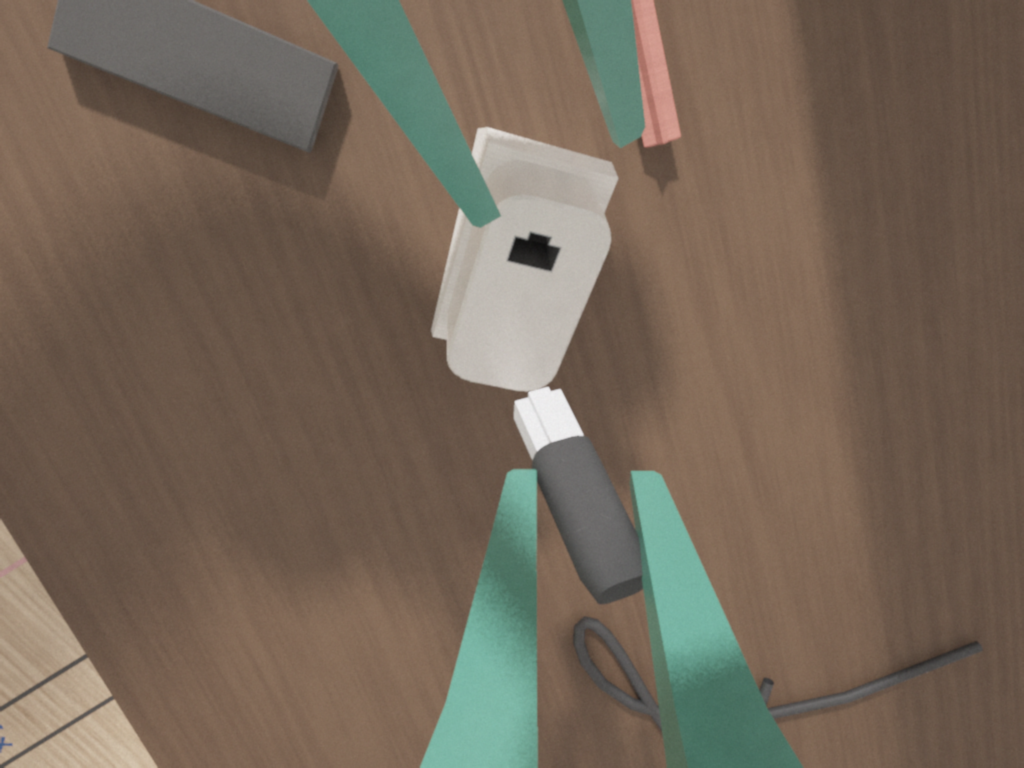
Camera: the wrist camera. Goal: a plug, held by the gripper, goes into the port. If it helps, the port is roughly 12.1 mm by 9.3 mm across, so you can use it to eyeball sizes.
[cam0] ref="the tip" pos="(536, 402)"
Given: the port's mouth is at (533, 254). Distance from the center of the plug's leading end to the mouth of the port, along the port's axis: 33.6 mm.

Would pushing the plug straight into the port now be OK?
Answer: No. Swing the plug's tail end 14° left and 16° towards the camera, pivoting on its tip. Twist it 17° clockwise, as seen from its tail end. Shift the plug 4.7 mm right and 21.3 mm towards the camera. Then slide it straight in.
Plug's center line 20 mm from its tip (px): (568, 470)
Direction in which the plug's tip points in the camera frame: [-0.34, -0.75, 0.56]
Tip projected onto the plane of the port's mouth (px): (526, 324)
